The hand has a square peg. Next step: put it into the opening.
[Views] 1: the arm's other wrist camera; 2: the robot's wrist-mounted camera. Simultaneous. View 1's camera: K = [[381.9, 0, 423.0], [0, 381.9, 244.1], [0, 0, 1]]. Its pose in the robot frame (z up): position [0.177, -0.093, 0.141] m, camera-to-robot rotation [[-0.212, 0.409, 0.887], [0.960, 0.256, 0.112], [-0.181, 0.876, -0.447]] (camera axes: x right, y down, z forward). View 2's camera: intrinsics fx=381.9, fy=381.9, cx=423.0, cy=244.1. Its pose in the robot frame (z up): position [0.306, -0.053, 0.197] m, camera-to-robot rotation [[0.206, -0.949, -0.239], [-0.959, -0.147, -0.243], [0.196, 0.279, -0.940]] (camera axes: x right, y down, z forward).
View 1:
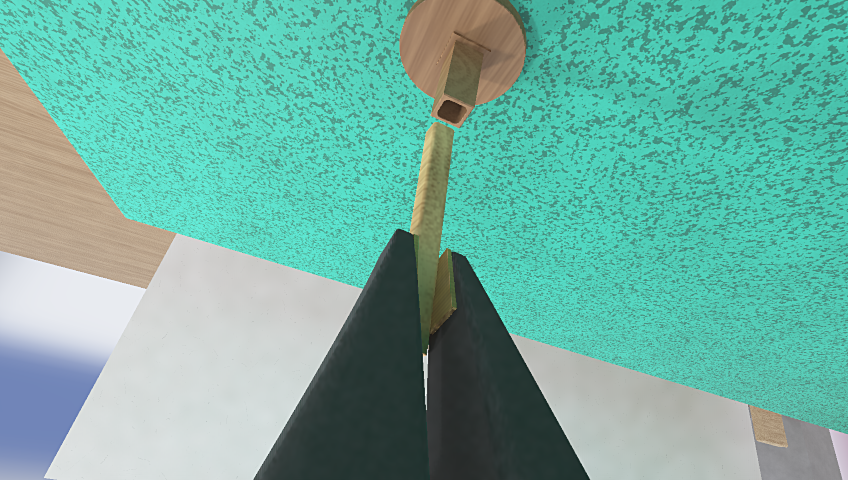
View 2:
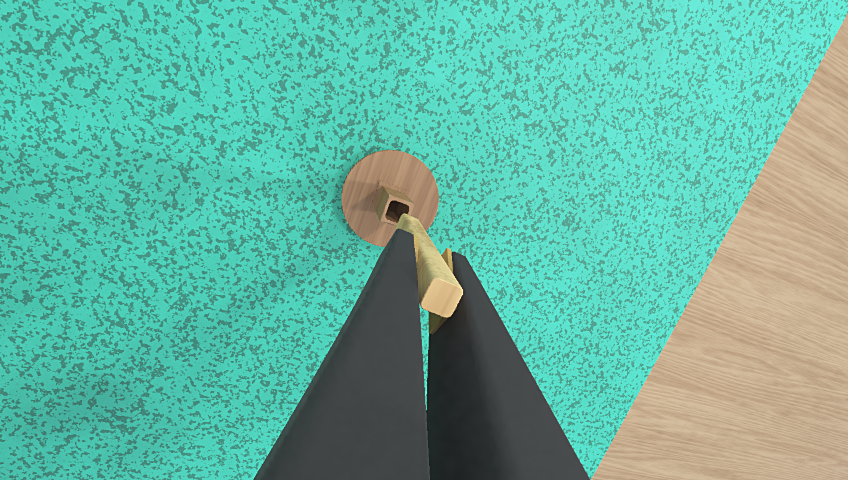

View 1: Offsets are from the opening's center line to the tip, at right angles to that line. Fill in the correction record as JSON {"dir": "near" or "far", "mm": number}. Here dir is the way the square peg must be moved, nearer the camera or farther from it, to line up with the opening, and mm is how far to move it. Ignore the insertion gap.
{"dir": "far", "mm": 2.5}

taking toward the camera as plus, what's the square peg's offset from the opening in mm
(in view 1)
+2.5 mm

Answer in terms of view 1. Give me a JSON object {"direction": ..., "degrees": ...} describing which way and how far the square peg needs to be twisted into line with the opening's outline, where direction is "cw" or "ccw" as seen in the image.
{"direction": "ccw", "degrees": 5}

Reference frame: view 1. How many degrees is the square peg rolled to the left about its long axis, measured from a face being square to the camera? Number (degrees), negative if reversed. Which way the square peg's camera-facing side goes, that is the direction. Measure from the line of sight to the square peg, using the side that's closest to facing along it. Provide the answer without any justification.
-23

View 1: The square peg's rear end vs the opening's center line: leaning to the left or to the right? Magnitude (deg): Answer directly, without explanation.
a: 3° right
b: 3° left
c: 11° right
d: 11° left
a

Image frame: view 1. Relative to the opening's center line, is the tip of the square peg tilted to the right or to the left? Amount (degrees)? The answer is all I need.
left, 3°

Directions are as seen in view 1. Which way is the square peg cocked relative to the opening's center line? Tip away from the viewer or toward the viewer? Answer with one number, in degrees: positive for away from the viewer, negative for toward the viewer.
-1
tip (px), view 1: [440, 132]
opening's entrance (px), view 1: [451, 112]
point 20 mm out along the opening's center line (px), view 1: [443, 155]
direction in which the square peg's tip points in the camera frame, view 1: [0.13, -0.89, 0.44]
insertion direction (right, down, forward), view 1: [0.18, -0.88, 0.45]
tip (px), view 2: [407, 225]
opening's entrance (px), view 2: [397, 212]
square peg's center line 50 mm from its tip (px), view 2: [425, 264]
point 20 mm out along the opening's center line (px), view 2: [404, 222]
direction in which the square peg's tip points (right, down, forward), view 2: [-0.14, -0.27, 0.95]
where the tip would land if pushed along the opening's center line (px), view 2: [402, 218]
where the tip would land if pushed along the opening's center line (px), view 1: [445, 105]
